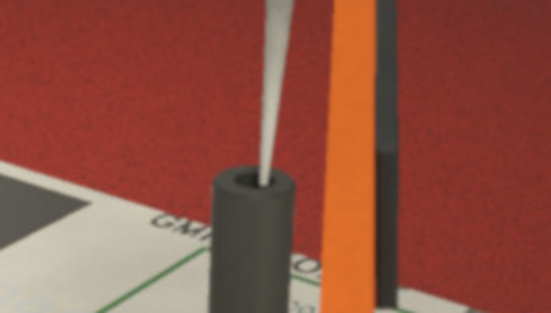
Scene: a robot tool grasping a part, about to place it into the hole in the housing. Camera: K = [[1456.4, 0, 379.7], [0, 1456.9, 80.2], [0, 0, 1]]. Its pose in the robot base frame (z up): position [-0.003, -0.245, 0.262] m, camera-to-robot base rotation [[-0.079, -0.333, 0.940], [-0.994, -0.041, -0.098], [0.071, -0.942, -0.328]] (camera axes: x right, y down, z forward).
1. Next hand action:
Swing the part's top 2 degrees left and 3 degrees towards the camera, pivoting on its bottom. Move the part 0.12 cm left and 0.13 cm away from the camera. Then guide it straight in.
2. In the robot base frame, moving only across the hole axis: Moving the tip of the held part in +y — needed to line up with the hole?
Yes
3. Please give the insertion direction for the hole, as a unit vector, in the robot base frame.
[0.00, 0.00, -1.00]
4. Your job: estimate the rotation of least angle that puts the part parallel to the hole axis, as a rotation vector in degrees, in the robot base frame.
[-2, -3, 0]
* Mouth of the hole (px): (254, 180)
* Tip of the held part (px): (263, 183)
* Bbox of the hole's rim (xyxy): [233, 172, 275, 188]
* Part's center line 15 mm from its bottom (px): (273, 74)
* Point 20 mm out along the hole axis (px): (261, 36)
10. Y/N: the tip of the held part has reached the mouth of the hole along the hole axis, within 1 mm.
Yes
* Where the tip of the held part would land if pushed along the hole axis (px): (263, 184)
